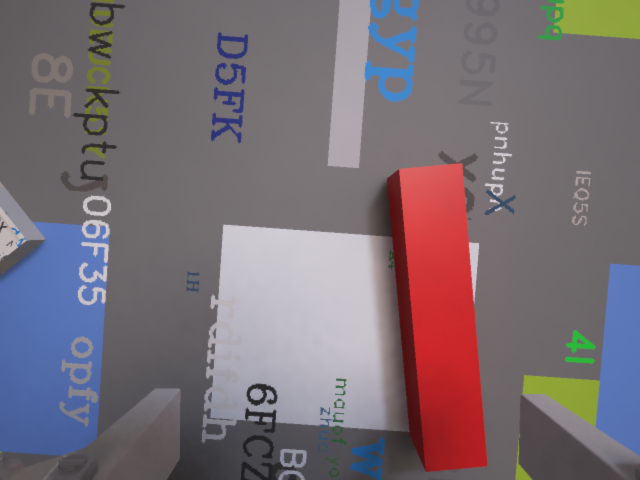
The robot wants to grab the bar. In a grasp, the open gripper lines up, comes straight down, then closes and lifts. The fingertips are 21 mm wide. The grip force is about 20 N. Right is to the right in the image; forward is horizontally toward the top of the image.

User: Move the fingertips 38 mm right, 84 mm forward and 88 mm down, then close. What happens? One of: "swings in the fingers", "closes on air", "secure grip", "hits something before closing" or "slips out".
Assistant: secure grip

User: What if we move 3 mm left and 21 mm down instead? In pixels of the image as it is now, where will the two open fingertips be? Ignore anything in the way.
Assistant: [193, 394] and [481, 399]

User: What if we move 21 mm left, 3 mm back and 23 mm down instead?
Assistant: [140, 402] and [423, 406]
